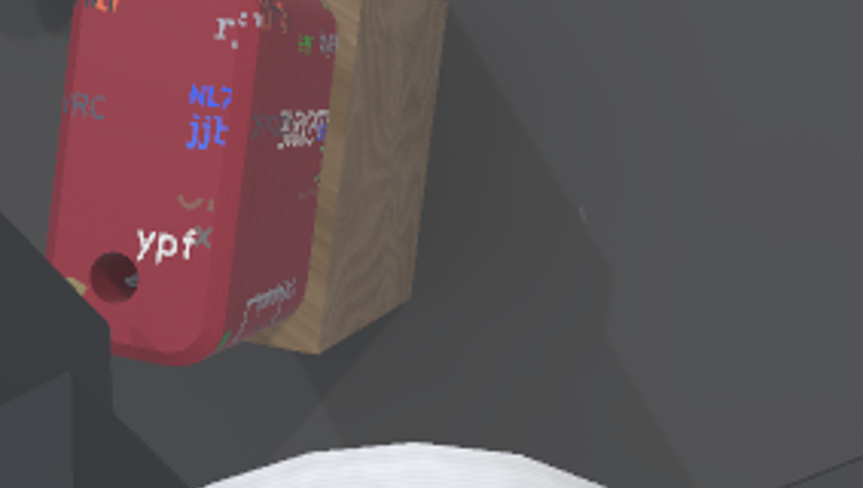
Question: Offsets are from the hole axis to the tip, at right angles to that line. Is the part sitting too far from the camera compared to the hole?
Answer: Yes
